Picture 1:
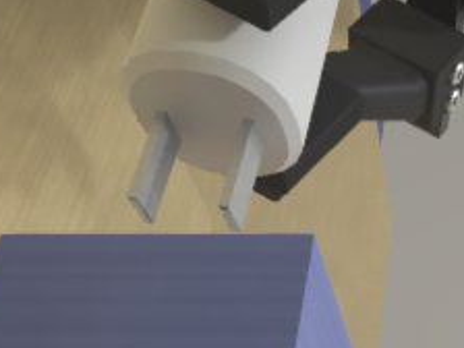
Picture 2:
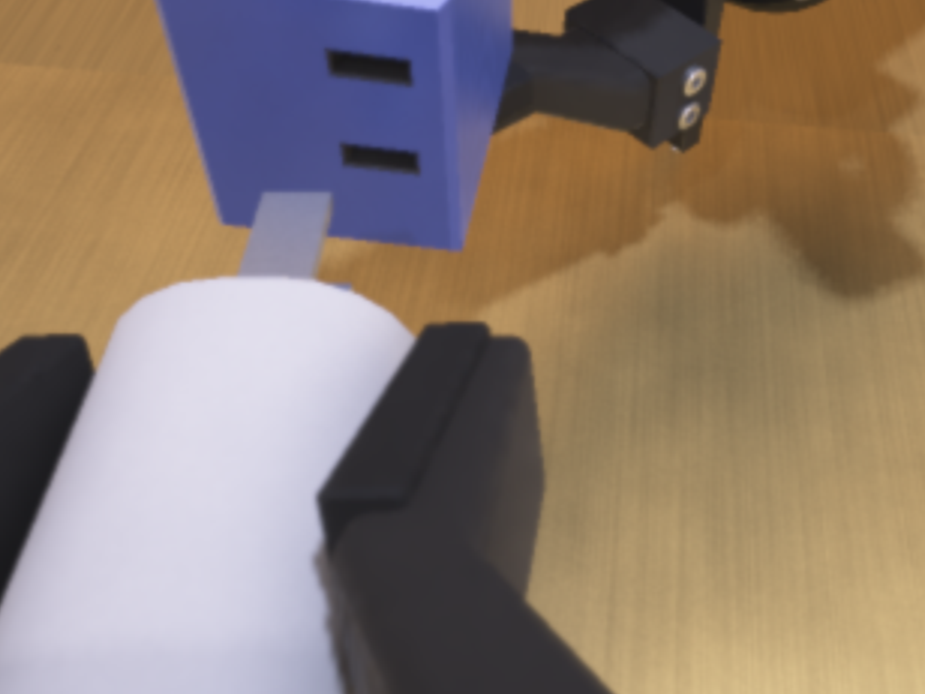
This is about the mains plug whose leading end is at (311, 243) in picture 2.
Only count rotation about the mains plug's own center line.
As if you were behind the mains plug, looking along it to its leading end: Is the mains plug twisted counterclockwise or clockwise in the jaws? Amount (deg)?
Clockwise, 7 deg
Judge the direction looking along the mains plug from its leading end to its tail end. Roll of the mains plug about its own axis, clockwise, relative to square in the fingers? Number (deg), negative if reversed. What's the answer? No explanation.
-7
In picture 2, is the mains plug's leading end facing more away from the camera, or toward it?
Away
